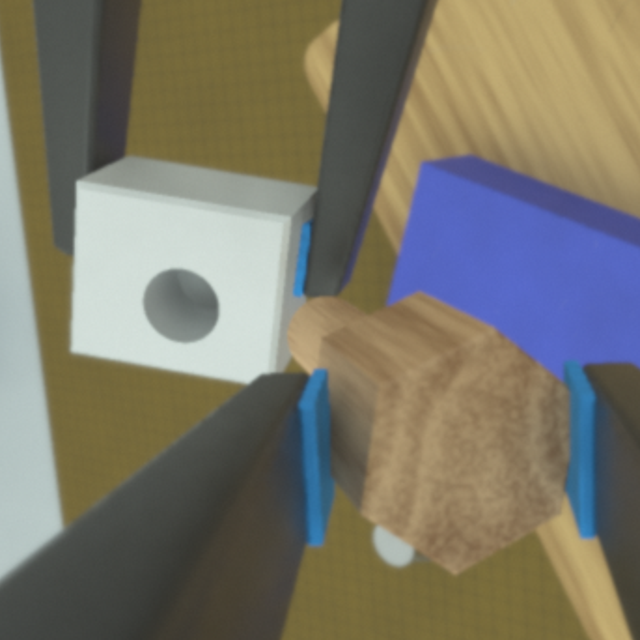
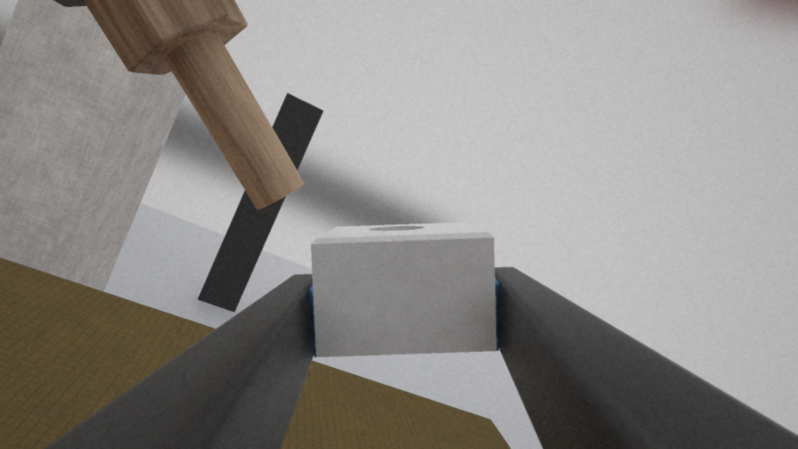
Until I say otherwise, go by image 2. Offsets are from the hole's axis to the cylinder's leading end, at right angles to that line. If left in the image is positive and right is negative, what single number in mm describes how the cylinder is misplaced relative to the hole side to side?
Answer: +29.5 mm

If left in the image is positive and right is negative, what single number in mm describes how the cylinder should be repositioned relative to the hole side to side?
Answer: -29.5 mm

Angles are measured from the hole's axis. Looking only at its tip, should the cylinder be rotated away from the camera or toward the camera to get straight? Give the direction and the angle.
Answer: Toward the camera, 8°

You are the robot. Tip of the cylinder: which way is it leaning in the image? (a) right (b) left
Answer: a

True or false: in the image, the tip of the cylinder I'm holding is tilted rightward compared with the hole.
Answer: True

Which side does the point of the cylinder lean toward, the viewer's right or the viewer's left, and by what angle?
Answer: The viewer's right, 26°
